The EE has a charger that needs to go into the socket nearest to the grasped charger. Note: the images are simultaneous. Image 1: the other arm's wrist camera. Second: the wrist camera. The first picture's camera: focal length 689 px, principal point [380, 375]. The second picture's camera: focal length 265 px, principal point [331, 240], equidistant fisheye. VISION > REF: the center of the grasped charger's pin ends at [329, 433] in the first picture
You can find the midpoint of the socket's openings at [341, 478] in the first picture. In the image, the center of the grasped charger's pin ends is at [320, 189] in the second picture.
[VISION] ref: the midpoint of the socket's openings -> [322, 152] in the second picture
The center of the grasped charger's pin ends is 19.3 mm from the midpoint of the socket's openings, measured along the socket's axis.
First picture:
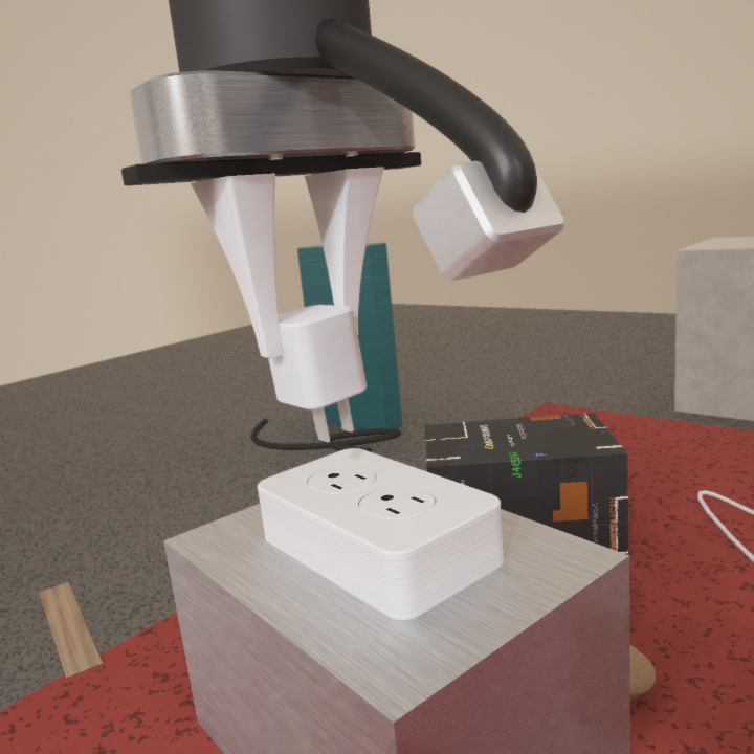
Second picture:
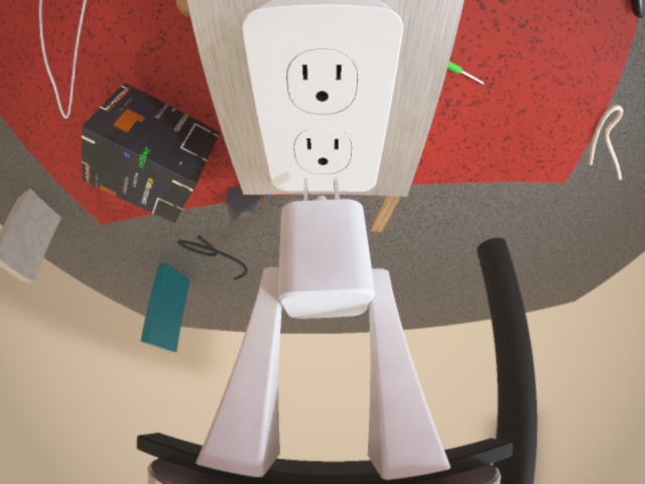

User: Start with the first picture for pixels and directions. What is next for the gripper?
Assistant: Swing the charger's rear end 4.0 degrees right, pivoting on its leading end. Shift the charger 2.9 mm right and 5.0 mm toward the camera. Then push it straight in.
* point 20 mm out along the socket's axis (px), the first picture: [336, 435]
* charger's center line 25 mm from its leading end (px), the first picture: [318, 378]
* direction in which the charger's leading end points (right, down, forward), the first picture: [0.16, 0.95, 0.27]
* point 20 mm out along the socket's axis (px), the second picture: [321, 182]
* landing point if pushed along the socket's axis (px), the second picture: [322, 161]
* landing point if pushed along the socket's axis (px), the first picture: [334, 475]
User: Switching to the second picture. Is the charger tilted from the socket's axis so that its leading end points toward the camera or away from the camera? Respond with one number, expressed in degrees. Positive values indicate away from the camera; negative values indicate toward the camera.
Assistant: -1.3
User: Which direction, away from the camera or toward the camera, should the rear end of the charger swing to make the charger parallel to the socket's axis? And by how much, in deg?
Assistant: toward, 1.3 degrees
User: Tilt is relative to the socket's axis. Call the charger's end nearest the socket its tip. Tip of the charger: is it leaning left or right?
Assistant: Left.
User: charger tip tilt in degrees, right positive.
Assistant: -3.9
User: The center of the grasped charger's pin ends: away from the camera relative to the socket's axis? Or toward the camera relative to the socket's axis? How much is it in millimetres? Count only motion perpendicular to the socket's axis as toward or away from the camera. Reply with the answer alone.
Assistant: away, 5.8 mm
